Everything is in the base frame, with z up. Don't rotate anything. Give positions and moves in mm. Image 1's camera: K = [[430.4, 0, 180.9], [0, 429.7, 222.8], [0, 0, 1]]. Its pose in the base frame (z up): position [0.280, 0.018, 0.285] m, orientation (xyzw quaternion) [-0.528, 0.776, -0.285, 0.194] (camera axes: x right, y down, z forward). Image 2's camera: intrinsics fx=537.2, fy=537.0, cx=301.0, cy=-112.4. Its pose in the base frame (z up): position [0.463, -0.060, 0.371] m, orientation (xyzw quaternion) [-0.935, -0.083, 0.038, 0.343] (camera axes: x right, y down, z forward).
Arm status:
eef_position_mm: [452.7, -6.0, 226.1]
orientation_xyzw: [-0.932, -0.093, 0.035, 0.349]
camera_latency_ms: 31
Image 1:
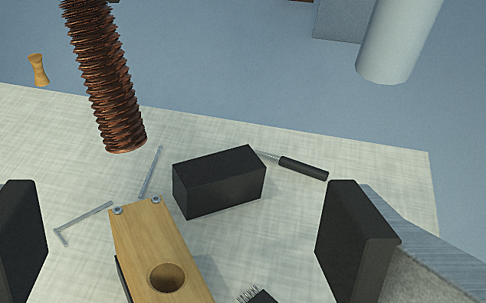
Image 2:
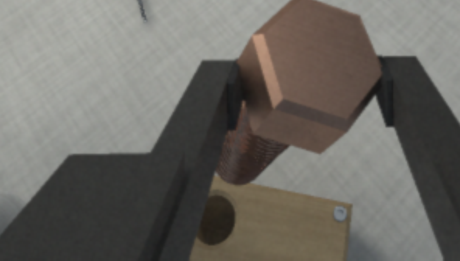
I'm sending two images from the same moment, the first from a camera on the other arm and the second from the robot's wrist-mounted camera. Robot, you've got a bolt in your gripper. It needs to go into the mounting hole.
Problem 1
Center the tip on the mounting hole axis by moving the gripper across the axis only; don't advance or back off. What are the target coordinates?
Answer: [434.2, -15.9, 226.1]
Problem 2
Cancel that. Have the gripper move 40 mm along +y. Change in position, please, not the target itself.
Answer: [0.0, 40.0, 0.0]
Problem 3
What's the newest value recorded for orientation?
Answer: [-0.932, -0.093, 0.035, 0.349]
